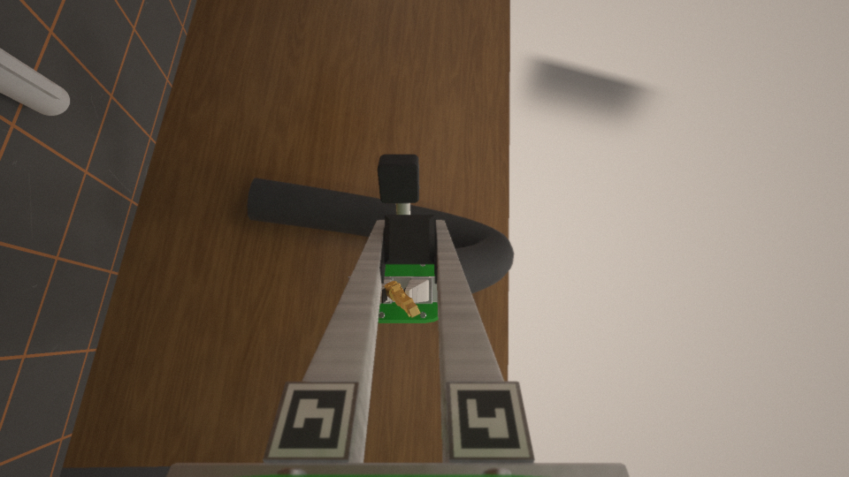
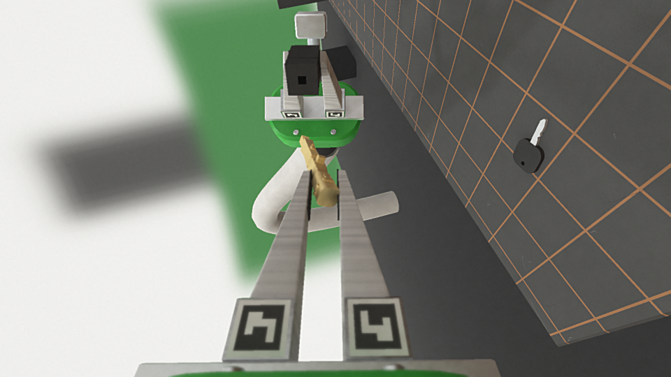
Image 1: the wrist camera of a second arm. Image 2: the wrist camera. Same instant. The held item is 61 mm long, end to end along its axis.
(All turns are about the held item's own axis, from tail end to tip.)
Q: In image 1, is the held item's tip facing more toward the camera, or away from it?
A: Toward

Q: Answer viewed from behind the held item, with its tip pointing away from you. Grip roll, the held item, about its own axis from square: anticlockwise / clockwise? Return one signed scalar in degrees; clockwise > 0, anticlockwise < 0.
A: 23

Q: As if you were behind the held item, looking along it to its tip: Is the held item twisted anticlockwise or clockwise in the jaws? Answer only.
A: Clockwise

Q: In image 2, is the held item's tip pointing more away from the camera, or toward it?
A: Away
